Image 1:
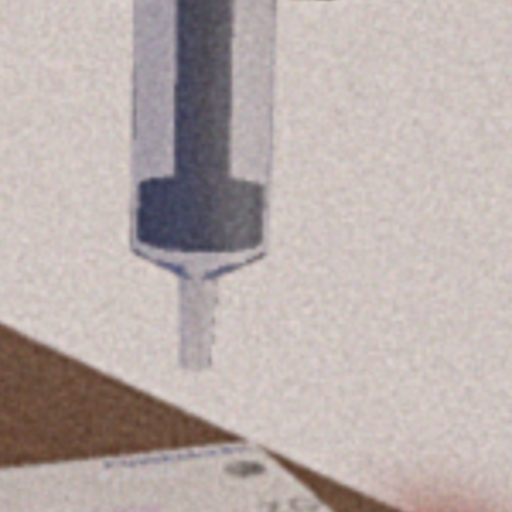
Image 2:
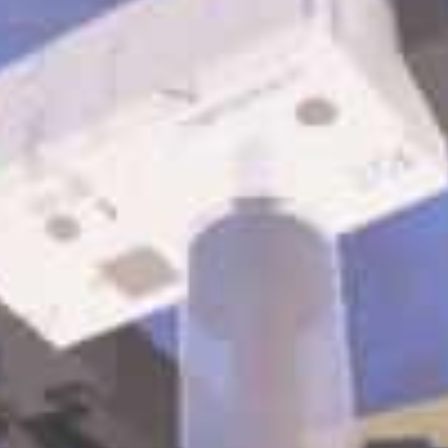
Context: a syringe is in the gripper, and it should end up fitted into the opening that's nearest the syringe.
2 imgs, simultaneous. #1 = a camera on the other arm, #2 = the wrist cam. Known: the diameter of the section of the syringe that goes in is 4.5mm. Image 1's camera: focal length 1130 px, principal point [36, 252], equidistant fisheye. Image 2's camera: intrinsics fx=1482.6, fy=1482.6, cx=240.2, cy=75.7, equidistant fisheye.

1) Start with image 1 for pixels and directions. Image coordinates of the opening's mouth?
[244, 469]

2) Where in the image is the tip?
[194, 366]

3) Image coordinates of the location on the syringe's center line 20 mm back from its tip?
[200, 192]

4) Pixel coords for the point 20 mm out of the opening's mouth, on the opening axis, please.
[244, 292]

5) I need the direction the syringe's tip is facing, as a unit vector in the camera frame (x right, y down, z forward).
[0.00, 0.97, 0.22]

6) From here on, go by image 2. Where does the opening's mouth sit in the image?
[316, 112]

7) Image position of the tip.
[252, 146]

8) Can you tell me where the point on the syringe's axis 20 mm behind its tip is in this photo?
[260, 296]

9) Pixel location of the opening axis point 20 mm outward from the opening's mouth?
[317, 246]

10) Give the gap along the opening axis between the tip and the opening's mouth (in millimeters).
10.1

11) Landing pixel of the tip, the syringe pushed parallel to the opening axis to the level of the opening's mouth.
[254, 81]

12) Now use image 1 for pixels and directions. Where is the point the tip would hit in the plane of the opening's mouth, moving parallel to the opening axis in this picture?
[195, 450]

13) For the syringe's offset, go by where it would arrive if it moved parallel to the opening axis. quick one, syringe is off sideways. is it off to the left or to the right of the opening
to the left

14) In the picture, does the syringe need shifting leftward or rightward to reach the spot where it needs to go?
It needs shifting rightward.

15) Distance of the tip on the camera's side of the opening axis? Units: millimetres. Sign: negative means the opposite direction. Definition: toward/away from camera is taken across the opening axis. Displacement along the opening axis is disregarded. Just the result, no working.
-6.2

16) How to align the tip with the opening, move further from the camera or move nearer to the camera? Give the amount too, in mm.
6.2 mm nearer

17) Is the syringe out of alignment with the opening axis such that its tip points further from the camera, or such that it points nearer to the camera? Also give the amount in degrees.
2.6° further

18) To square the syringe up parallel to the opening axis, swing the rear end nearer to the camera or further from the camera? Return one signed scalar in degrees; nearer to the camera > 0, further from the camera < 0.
-2.6

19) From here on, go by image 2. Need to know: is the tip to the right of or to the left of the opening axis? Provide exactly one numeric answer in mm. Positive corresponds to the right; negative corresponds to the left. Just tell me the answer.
-6.9

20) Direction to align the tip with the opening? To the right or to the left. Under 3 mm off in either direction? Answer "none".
right

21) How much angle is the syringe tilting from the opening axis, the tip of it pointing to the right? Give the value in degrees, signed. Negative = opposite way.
-3.5

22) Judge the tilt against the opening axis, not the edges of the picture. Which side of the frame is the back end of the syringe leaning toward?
Right
